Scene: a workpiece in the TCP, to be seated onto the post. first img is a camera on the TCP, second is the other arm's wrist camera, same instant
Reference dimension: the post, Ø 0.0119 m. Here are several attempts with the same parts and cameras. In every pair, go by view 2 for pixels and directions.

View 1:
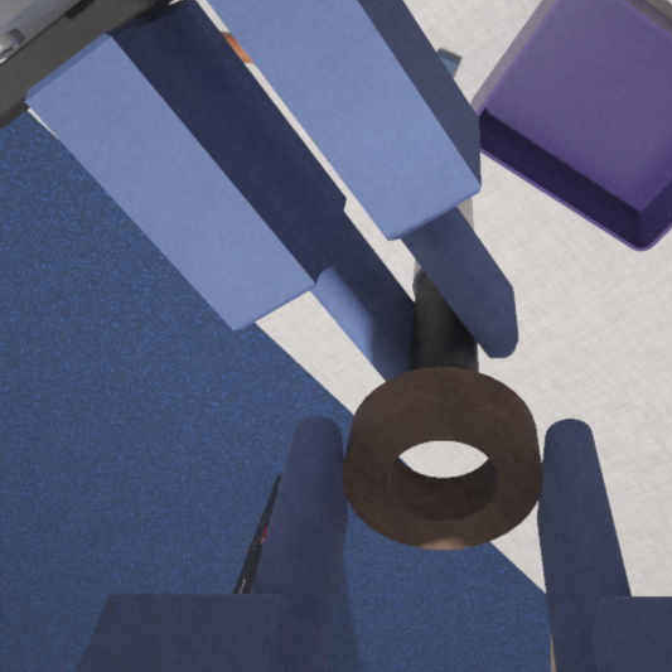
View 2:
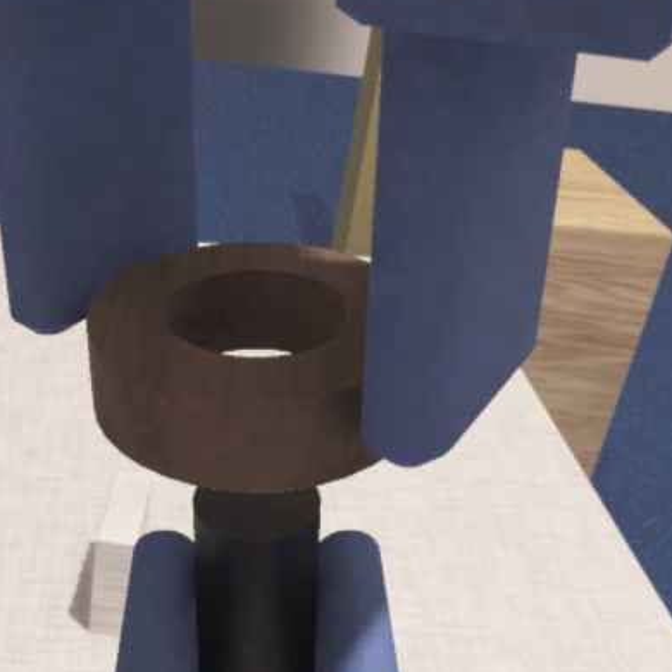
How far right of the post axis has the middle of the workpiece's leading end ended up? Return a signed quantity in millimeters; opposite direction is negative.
0.0

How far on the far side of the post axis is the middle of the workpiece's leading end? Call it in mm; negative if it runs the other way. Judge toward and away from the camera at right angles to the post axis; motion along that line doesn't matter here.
0.0
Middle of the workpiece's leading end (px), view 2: (256, 393)
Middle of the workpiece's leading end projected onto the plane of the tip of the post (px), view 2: (256, 498)

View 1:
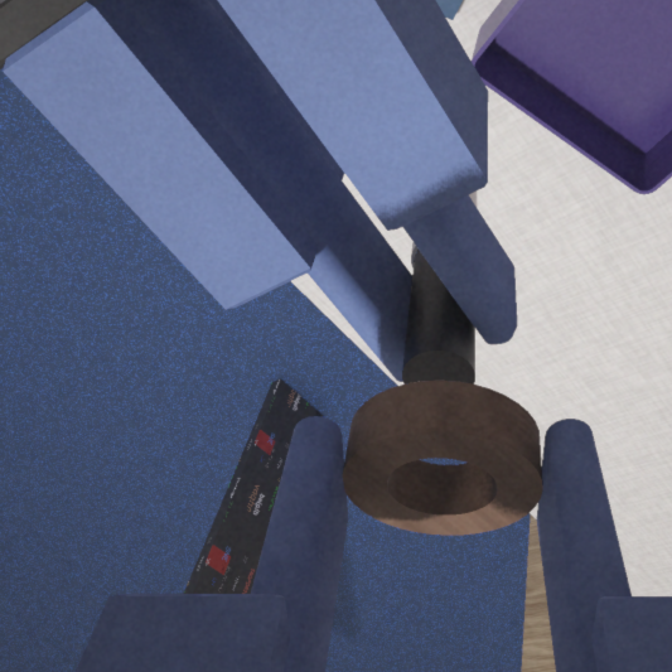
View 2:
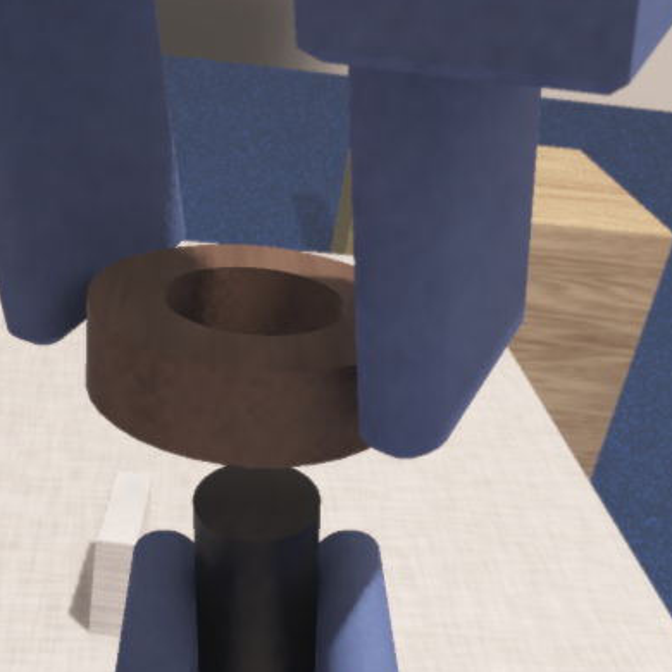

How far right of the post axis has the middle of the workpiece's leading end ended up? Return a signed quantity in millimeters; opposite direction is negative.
-0.8

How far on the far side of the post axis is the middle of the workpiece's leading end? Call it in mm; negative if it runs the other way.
1.2
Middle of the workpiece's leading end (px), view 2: (247, 385)
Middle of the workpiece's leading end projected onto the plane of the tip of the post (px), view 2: (247, 490)

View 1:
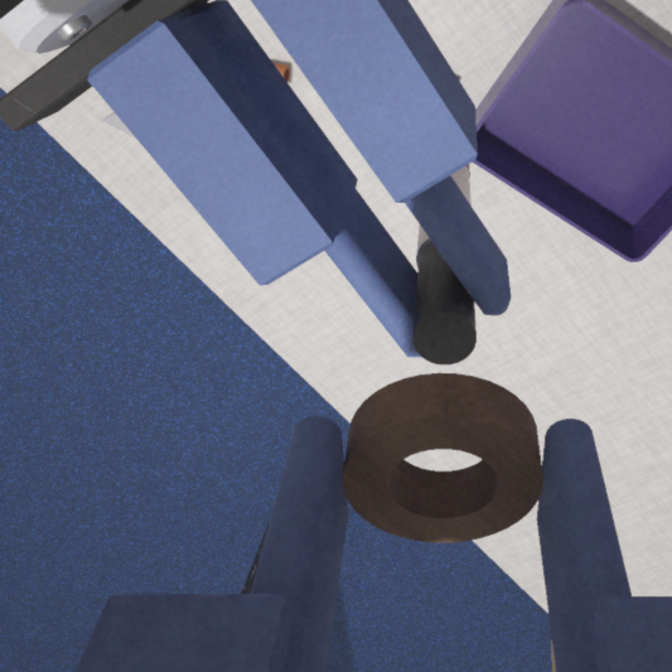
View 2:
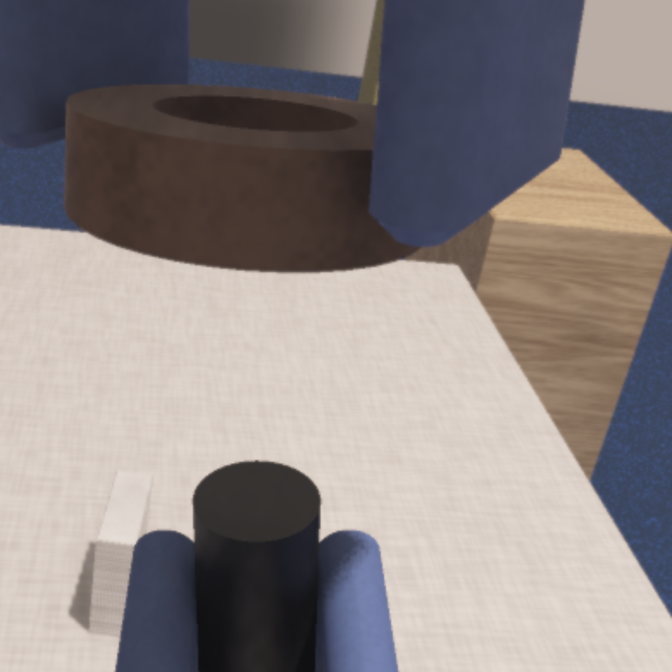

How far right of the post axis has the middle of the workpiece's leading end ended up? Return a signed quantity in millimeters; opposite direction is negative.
-0.8

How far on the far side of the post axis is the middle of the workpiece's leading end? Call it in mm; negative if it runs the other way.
-1.2
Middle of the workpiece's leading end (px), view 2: (246, 217)
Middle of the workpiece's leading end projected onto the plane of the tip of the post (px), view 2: (248, 507)

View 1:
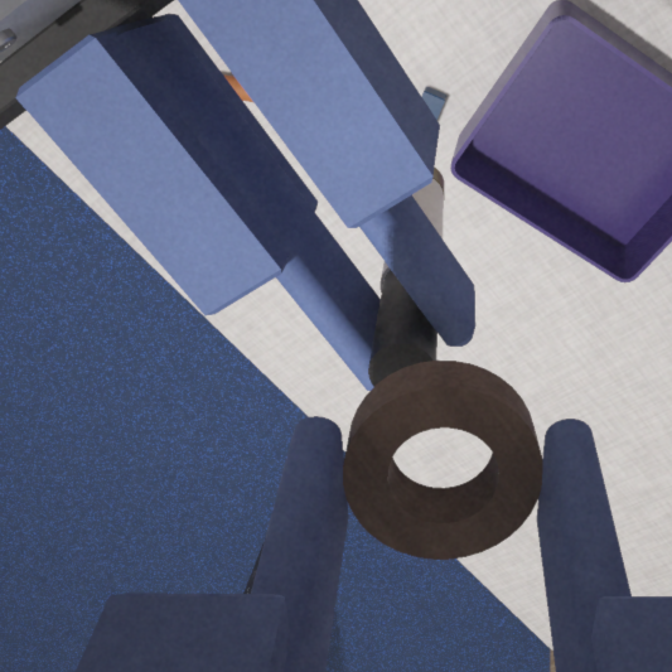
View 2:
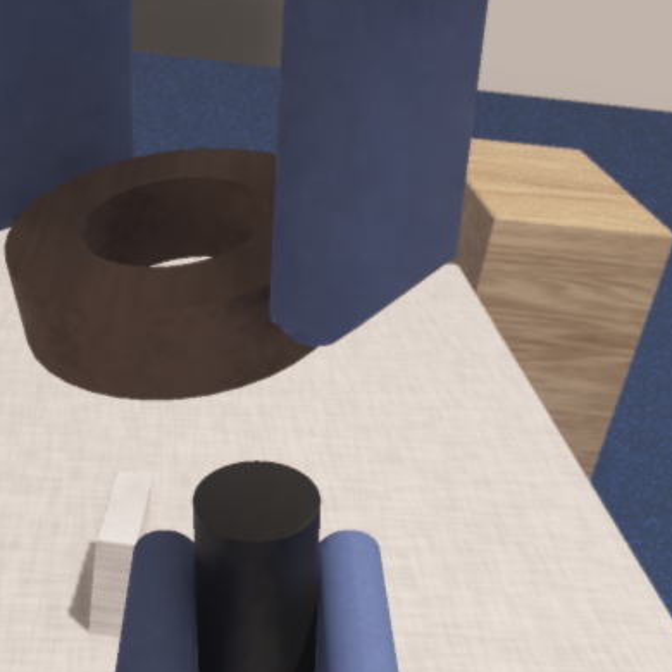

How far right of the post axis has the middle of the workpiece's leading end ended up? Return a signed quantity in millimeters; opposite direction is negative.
-5.8

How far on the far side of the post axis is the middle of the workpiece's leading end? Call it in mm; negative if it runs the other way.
4.0
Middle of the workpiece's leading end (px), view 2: (187, 302)
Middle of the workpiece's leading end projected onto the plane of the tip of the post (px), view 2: (193, 473)

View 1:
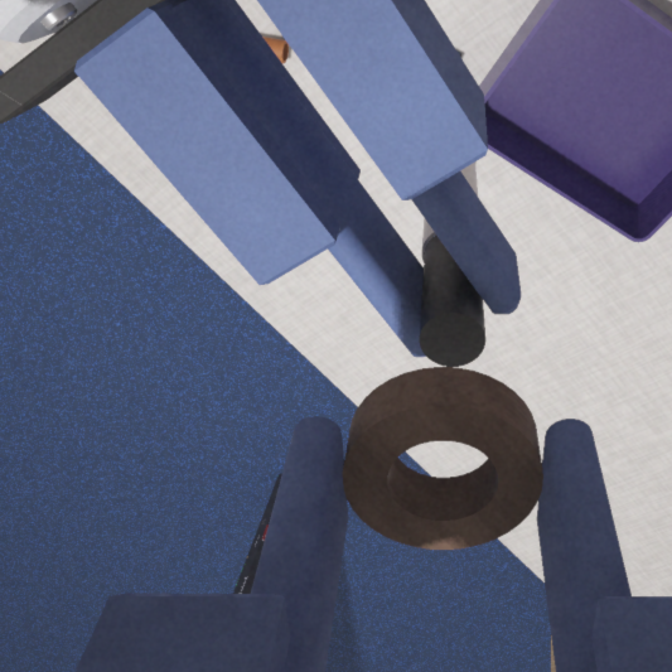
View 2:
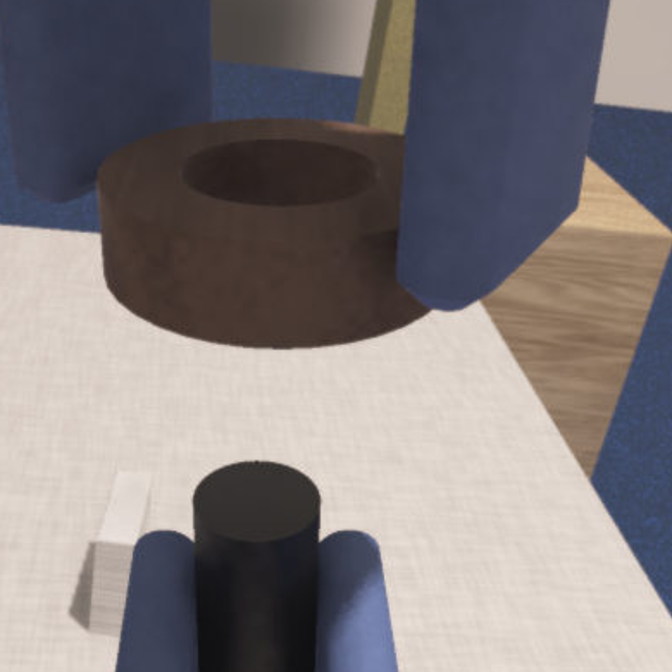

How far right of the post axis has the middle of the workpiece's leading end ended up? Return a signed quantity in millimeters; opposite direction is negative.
1.7

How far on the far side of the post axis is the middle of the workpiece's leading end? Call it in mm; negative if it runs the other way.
0.0
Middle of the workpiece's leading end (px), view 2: (277, 266)
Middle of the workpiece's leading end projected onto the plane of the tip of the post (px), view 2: (275, 498)

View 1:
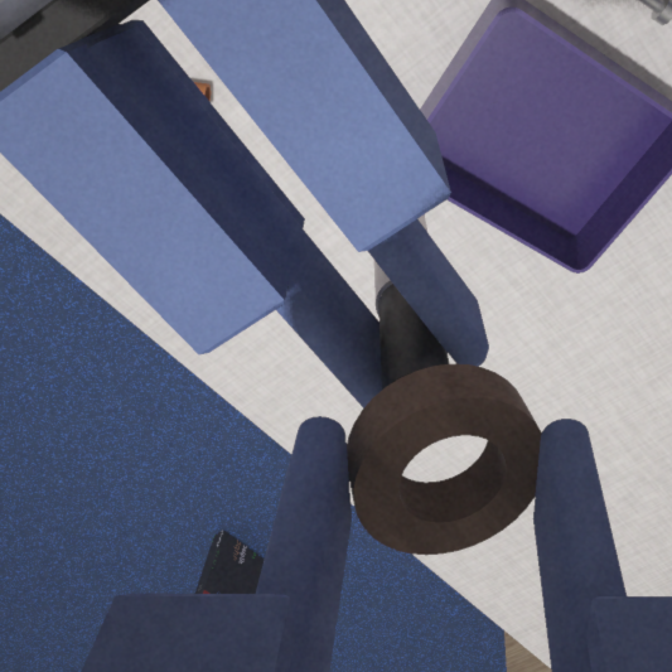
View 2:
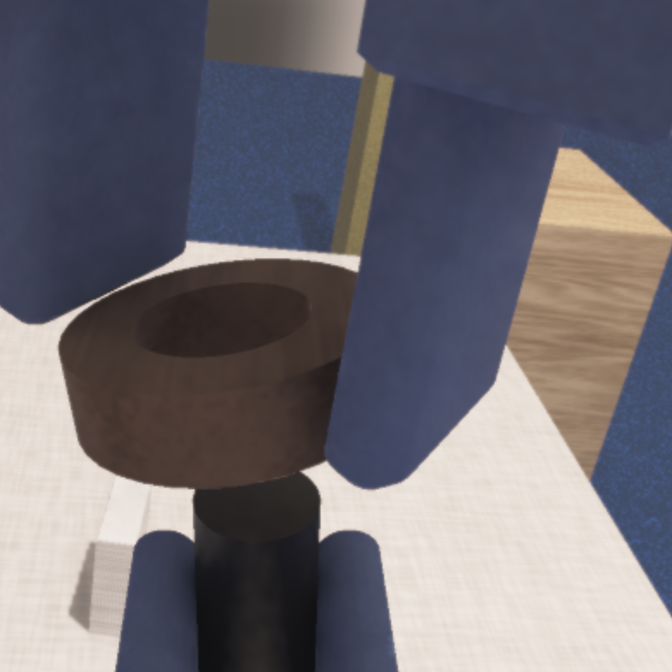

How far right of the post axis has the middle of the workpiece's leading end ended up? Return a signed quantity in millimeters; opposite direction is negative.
-1.9

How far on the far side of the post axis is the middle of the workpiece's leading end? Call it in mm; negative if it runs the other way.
1.2
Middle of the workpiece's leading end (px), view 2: (234, 401)
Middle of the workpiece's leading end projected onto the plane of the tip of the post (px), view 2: (235, 490)
